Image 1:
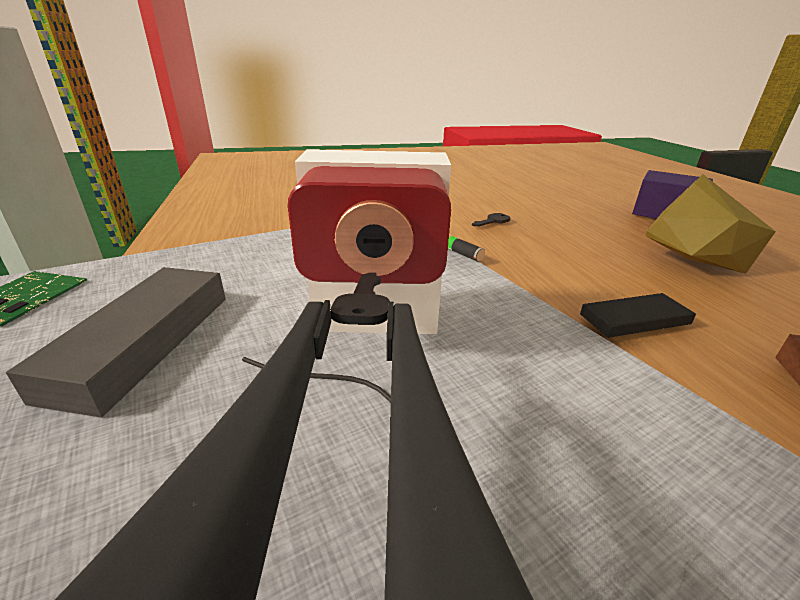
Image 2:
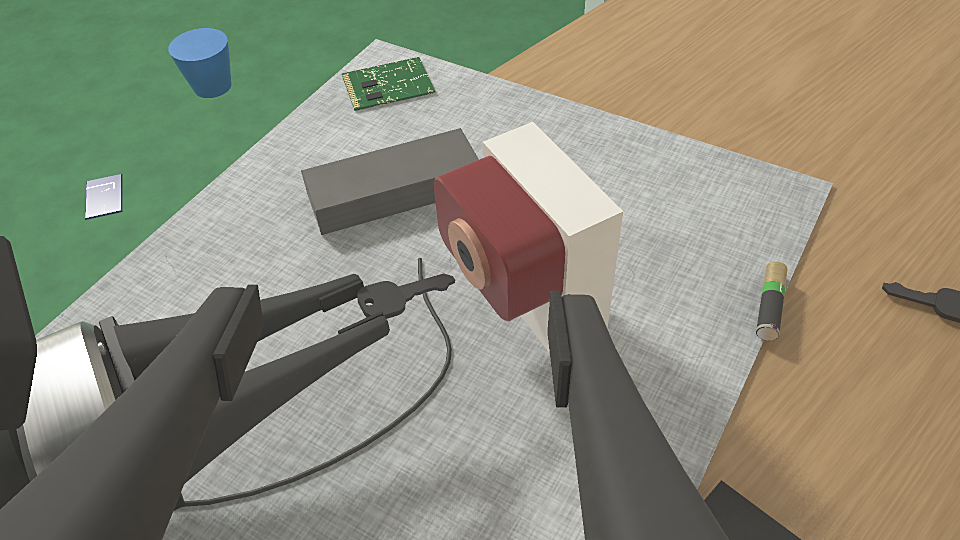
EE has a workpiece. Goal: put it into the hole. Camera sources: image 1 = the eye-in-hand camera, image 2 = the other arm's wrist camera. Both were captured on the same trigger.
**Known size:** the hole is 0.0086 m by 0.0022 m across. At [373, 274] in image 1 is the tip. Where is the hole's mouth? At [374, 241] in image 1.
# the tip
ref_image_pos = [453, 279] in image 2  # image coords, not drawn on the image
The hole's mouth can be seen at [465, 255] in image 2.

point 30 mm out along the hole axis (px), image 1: [369, 276]
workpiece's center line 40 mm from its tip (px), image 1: [358, 316]
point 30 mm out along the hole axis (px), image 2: [402, 284]
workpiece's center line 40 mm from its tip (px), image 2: [366, 304]
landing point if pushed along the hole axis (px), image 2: [466, 273]
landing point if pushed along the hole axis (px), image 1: [373, 267]

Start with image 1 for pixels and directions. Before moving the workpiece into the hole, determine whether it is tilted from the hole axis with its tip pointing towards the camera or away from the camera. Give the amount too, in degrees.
away, 8°

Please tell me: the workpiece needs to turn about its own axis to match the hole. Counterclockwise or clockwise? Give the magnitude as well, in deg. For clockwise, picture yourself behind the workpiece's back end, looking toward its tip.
0°

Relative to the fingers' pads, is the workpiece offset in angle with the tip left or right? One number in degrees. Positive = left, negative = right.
-3

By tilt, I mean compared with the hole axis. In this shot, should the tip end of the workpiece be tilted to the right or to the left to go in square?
It should be tilted to the left.

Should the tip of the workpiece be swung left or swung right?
It should be swung left.

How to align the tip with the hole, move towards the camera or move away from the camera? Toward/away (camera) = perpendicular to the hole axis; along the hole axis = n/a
towards

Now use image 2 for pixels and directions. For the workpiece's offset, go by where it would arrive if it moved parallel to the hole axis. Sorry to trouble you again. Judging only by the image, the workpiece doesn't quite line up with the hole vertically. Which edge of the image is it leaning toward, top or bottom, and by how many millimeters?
Bottom, 7.2 mm

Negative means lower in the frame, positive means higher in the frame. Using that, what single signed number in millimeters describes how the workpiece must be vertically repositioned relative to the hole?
+7.2 mm
